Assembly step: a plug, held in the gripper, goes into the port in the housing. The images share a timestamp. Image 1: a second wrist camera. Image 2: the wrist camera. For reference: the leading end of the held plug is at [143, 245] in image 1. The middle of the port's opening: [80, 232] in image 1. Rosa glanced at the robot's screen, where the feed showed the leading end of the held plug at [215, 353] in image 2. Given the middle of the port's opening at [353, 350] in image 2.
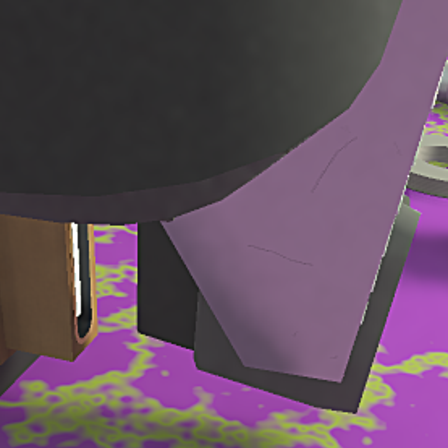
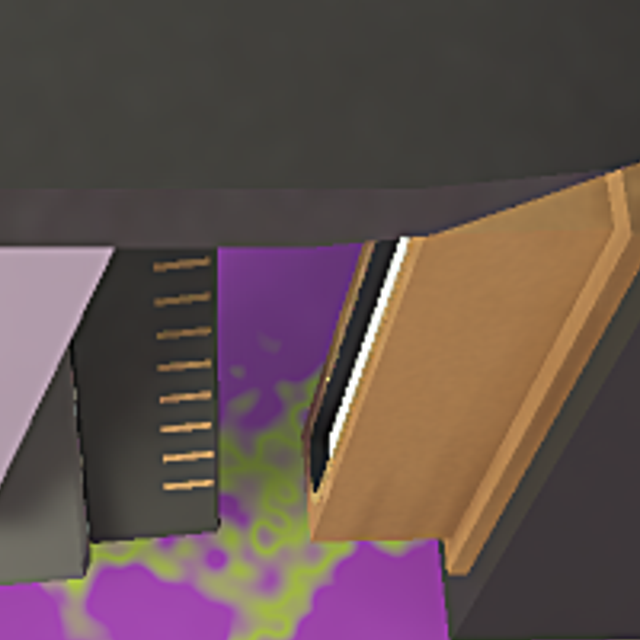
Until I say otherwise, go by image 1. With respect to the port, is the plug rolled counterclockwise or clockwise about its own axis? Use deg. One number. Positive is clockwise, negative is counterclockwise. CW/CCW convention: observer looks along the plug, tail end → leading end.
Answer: -16
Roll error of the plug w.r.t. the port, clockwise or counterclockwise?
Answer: counterclockwise
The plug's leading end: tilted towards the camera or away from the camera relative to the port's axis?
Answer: towards
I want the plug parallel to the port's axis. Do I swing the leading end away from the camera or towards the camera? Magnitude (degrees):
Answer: away, 3°
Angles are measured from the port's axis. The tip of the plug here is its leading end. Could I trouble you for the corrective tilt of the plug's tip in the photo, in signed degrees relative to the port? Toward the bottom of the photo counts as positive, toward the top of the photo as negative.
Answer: +6°
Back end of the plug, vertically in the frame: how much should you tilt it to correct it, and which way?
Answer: 6°, up
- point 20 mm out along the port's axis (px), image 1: [215, 259]
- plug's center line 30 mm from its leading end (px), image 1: [345, 310]
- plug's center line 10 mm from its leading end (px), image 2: [70, 369]
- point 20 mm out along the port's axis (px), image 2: [61, 358]
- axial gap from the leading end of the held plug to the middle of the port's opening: 9.4 mm
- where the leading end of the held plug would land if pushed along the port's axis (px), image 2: [353, 349]
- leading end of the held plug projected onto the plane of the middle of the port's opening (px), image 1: [80, 232]
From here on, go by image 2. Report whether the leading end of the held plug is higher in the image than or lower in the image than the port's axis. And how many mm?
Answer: 0.0 mm
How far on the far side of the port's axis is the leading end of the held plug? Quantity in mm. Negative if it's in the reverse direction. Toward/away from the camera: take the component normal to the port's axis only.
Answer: 0.1
